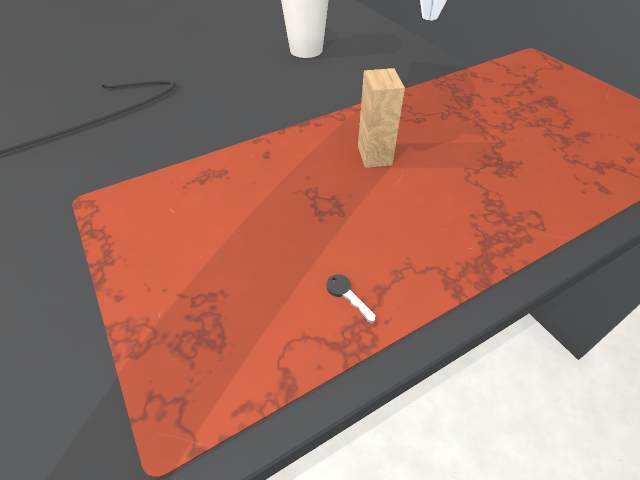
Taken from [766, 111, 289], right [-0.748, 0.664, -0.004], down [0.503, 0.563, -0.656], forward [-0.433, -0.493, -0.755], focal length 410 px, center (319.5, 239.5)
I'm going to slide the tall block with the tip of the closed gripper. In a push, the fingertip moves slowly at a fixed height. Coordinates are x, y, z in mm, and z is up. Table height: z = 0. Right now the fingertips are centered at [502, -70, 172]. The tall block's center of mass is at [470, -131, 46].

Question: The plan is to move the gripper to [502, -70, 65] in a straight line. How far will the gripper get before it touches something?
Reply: All the way
